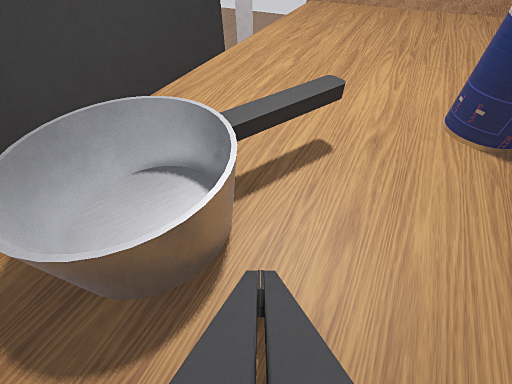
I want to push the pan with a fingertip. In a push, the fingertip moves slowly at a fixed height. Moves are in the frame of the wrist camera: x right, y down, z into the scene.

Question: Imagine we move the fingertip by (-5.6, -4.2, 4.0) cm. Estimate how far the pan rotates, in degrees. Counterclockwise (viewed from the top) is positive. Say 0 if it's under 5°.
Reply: 11

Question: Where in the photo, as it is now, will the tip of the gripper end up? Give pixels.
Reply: (188, 209)
